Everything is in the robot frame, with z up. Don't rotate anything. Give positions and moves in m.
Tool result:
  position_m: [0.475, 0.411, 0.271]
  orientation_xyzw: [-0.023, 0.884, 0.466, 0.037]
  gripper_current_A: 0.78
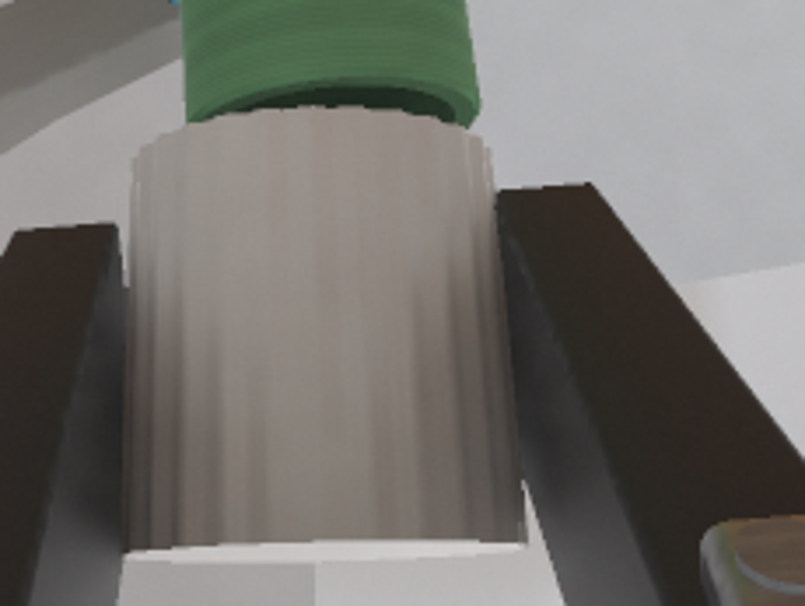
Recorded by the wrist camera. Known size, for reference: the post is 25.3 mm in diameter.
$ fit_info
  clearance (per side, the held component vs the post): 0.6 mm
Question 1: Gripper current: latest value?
0.78 A
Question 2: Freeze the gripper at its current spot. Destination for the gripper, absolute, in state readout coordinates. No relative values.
[0.475, 0.411, 0.271]
